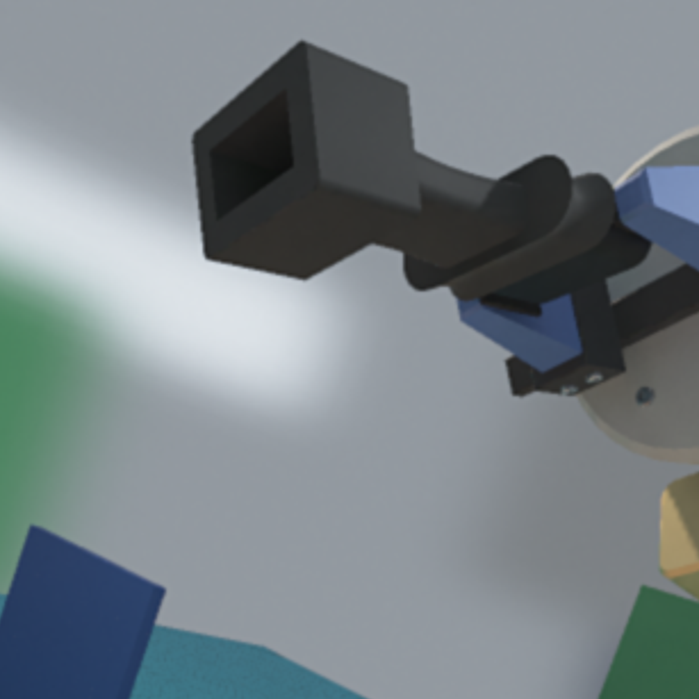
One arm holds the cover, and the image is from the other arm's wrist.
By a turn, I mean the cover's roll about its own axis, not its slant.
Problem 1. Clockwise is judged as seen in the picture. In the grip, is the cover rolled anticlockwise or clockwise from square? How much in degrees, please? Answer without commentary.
7.2 degrees clockwise
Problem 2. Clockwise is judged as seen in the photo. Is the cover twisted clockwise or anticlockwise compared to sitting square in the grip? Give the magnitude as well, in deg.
7.2 degrees clockwise
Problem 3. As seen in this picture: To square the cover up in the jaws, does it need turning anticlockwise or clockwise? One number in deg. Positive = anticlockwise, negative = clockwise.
7.2
